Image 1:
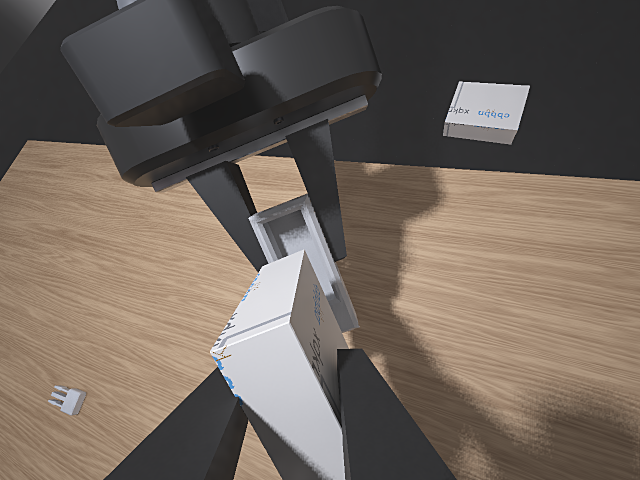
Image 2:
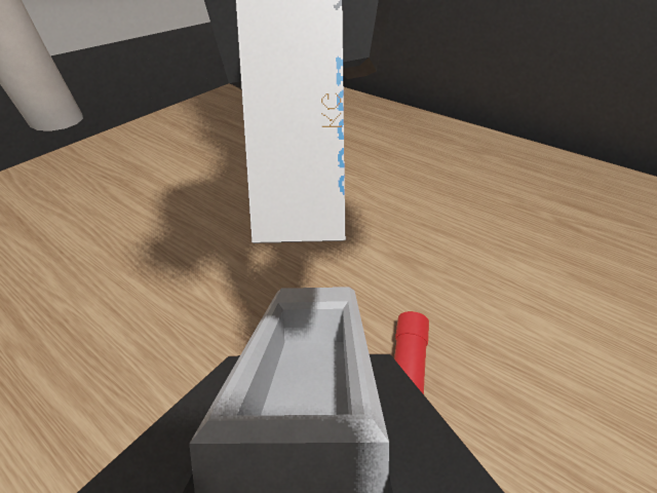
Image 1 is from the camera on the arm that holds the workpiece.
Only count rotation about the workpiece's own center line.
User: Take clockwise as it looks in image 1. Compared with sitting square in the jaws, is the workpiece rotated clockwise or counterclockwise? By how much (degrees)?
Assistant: 21.6° counterclockwise
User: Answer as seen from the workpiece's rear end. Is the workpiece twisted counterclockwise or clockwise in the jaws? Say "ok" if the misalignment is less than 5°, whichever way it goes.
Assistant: counterclockwise
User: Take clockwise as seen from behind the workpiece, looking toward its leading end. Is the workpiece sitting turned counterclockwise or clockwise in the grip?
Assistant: counterclockwise
